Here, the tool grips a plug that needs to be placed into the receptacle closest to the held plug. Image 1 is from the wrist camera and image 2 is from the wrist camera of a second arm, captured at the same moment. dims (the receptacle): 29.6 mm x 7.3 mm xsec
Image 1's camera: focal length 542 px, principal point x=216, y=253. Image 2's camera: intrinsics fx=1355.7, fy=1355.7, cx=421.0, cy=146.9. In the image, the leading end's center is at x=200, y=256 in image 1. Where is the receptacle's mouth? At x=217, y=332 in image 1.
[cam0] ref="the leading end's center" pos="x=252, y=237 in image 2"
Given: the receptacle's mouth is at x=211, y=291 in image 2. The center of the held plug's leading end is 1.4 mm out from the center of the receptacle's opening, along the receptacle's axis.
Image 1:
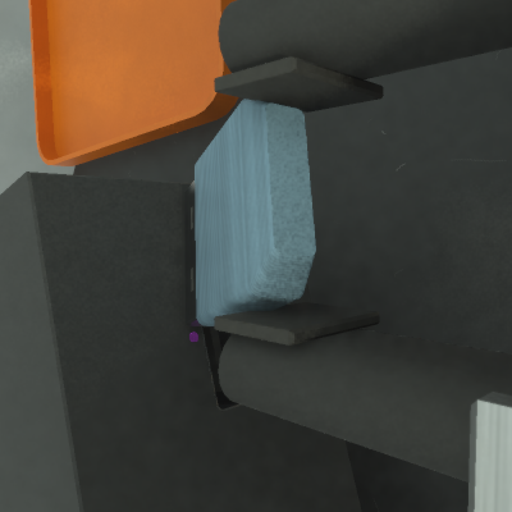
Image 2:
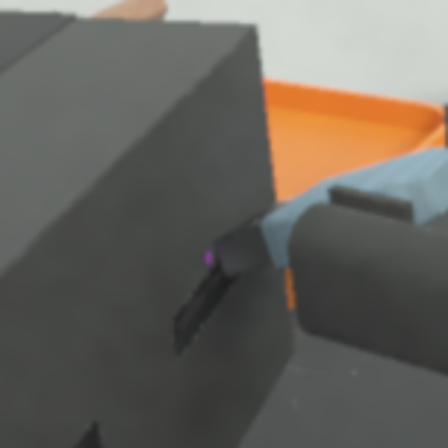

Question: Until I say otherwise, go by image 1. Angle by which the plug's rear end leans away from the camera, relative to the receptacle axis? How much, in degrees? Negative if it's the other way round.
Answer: -18
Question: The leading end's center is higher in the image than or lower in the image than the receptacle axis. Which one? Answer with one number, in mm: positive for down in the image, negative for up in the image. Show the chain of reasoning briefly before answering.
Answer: Leading end at x=200, y=256, receptacle at x=217, y=332
Gap along the axis ≈ 1.4 mm
Pushed straight in, it lands at x=195, y=258
Its miss has a component of 77.1 px up in the image
Scale that way ≈ 4.9 px/mm
Offset = 77.1 / 4.9 = 15.7 mm
Answer: -15.7
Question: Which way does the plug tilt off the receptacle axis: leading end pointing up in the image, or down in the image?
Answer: down
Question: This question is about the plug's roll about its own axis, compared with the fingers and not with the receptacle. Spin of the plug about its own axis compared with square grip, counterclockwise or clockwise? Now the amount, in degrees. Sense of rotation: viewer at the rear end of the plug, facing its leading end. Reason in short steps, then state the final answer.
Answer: Across its leading end, its midline runs from x=199, y=192 to x=201, y=326
Square in the fingers, that would run from x=190, y=191 to x=209, y=326
So it's rolled about 7° clockwise
Answer: clockwise, 7°
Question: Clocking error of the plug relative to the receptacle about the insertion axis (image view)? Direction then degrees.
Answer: CW 14 deg
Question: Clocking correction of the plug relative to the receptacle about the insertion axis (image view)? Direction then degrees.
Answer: CCW 14 deg
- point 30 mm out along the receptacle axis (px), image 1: x=337, y=304
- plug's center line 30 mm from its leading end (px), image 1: x=266, y=197
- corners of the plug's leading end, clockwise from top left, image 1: x=184, y=190, x=213, y=194, x=216, y=327, x=185, y=325
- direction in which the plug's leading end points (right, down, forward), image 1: [-0.37, 0.31, 0.88]
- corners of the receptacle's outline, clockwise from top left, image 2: x=241, y=229, x=246, y=266, x=177, y=360, x=171, y=321
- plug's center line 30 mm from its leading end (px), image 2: x=409, y=192
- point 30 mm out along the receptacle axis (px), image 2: x=386, y=307
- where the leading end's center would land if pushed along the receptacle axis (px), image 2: x=244, y=237
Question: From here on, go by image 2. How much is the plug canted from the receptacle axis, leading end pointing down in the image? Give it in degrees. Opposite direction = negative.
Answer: 19
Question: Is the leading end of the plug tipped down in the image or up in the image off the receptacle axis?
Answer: down
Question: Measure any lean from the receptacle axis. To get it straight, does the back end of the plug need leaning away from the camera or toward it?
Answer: Away from the camera
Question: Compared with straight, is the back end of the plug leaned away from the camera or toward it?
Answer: Toward the camera
